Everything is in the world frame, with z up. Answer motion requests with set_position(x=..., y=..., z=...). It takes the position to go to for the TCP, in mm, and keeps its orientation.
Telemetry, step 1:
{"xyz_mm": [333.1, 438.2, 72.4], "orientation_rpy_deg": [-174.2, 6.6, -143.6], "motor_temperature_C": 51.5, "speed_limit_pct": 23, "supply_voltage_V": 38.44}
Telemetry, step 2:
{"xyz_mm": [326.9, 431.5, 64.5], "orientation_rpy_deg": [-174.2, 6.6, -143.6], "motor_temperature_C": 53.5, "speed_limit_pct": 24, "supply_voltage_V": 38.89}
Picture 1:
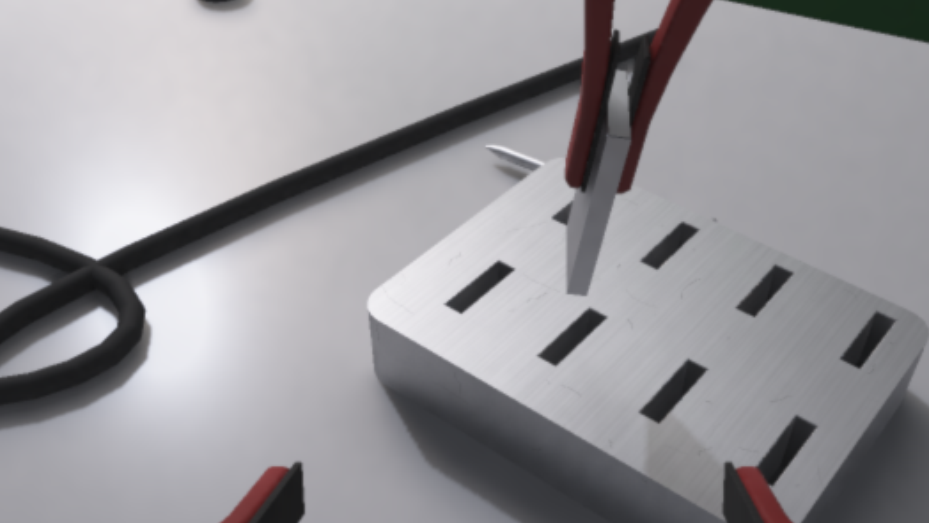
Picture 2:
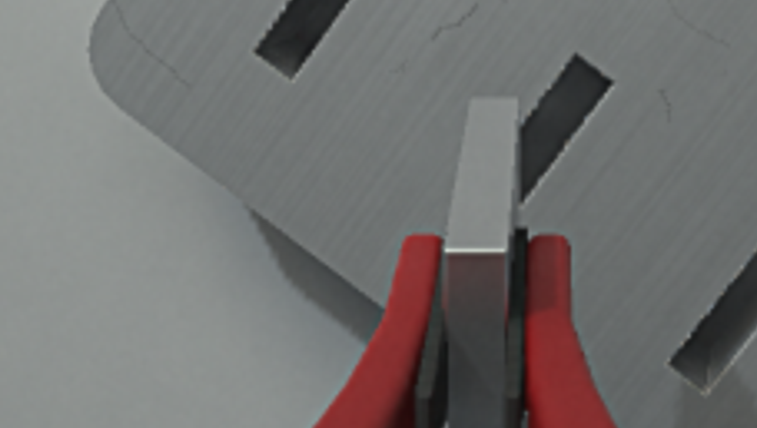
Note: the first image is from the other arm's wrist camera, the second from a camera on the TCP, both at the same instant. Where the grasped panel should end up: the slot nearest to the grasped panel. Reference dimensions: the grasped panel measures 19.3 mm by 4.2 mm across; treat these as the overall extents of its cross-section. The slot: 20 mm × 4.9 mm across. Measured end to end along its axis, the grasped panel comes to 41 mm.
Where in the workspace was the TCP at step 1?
[333.1, 438.2, 72.4]
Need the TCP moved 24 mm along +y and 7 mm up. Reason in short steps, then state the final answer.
Now at [326.9, 431.5, 64.5]
Move by [0.0, 24.0, 7.0]
x: 326.9 + 0.0 = 326.9
y: 431.5 + 24.0 = 455.5
z: 64.5 + 7.0 = 71.5
So: set_position(x=326.9, y=455.5, z=71.5)
